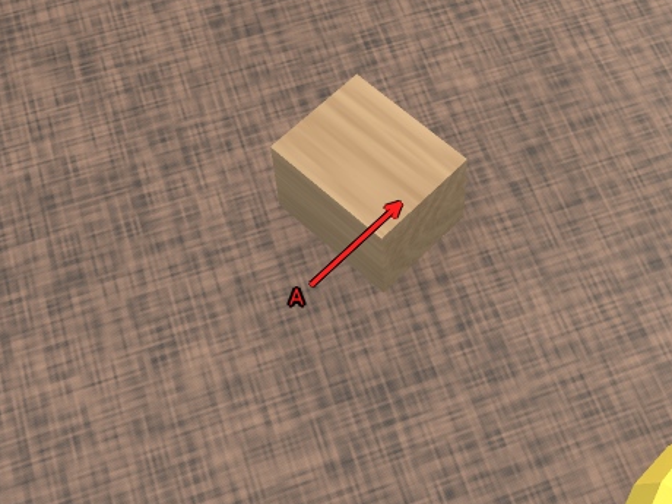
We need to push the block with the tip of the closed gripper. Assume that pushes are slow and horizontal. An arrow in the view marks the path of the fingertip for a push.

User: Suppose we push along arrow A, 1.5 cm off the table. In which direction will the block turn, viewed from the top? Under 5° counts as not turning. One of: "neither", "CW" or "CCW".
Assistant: CCW
